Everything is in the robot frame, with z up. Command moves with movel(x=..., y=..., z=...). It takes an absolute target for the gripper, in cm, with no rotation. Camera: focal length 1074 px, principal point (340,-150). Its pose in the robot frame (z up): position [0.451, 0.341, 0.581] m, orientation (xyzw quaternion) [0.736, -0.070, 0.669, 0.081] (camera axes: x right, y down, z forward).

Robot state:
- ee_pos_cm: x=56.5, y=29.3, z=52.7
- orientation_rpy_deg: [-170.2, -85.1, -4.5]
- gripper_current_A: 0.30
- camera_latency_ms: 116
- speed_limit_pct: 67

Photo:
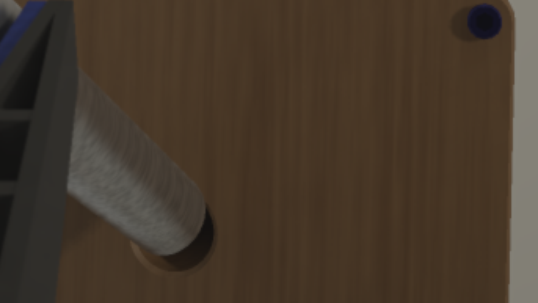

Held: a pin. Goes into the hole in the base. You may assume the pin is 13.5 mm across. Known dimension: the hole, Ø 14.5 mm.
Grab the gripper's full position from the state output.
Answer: x=56.5, y=29.3, z=52.7
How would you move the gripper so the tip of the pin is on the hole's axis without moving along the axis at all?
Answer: movel(x=56.3, y=28.7, z=52.5)
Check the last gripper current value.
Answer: 0.30 A
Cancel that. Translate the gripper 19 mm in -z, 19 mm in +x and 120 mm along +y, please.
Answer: movel(x=58.4, y=41.3, z=50.8)
